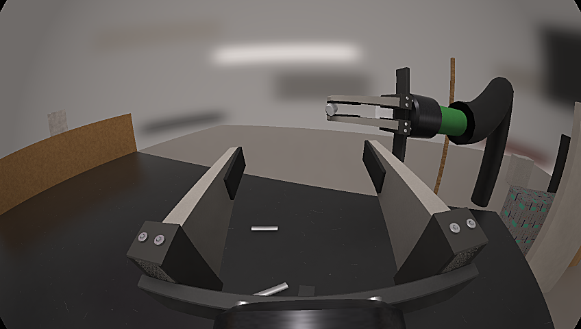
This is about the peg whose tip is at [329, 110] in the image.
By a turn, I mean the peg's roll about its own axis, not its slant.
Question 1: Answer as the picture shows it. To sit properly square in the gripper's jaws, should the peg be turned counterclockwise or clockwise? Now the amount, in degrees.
Clockwise, 26.4 degrees
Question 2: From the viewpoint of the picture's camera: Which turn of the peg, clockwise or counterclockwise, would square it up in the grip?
Clockwise
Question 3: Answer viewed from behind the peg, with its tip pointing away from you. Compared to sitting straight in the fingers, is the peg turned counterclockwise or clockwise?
Clockwise
